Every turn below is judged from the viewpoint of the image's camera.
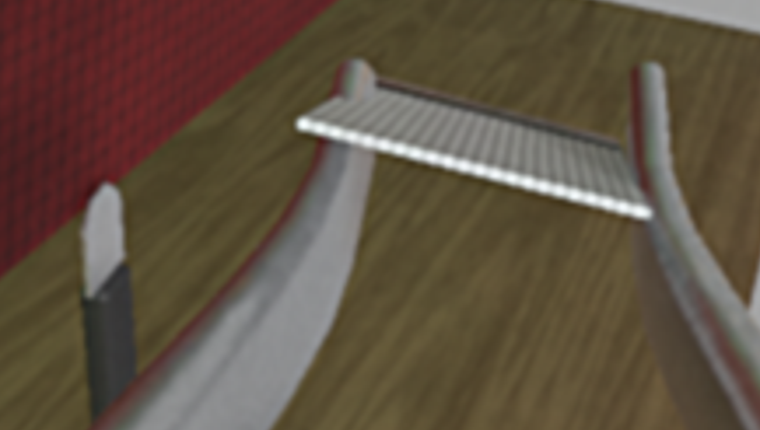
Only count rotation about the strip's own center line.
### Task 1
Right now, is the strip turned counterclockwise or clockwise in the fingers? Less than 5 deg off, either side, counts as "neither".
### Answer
clockwise

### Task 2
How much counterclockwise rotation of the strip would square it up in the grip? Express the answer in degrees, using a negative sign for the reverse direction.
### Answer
14
